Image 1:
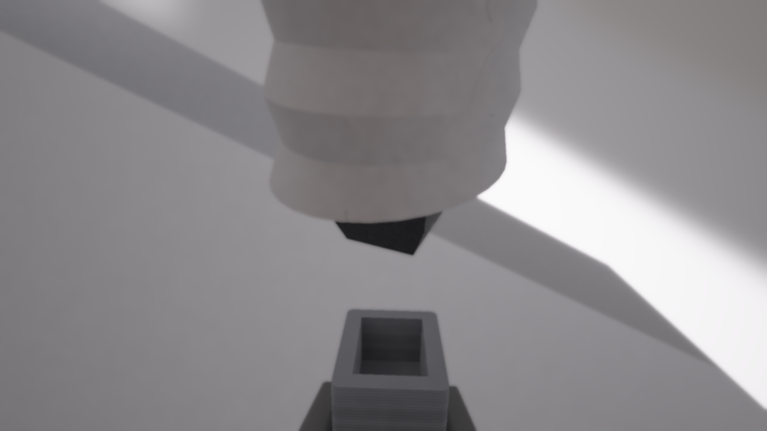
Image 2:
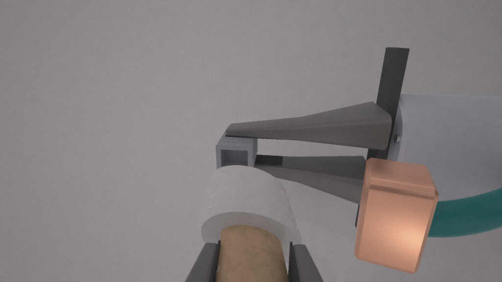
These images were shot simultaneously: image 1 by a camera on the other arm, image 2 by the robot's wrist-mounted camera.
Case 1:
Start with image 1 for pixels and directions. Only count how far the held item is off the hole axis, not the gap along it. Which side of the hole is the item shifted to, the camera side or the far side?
The camera side, 11.4 mm.

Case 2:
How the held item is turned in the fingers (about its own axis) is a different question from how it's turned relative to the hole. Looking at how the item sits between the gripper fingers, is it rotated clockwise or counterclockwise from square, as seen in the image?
Clockwise

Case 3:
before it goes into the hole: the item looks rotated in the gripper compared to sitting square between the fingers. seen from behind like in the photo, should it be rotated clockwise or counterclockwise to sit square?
counterclockwise

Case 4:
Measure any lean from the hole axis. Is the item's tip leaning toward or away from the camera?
It's leaning away from the camera.

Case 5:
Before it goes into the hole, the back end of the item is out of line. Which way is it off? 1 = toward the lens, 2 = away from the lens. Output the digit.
1

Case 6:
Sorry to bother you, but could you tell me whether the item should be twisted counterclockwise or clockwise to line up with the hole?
Counterclockwise

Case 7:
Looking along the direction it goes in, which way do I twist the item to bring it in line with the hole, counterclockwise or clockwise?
Twist it 20° counterclockwise.

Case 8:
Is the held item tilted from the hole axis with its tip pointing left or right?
Left

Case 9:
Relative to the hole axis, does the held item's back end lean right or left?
Right

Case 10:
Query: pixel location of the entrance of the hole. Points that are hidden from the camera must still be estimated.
(391, 343)

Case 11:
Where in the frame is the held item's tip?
(397, 226)

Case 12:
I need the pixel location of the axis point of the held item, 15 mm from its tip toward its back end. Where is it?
(406, 105)

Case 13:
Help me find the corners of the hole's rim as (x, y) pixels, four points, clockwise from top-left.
(361, 317), (422, 319), (428, 376), (352, 373)

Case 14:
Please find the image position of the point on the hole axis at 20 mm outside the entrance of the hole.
(394, 233)

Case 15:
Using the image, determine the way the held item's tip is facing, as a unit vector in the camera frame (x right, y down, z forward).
[-0.06, 0.90, 0.43]

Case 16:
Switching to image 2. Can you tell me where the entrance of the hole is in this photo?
(234, 158)

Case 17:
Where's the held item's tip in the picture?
(247, 180)

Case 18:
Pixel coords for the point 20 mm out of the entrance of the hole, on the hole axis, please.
(227, 174)

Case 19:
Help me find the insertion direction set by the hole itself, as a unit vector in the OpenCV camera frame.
[0.11, -0.36, 0.93]

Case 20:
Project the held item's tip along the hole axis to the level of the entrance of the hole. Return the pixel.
(253, 159)

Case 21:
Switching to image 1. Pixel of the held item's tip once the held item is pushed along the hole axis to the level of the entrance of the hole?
(392, 390)
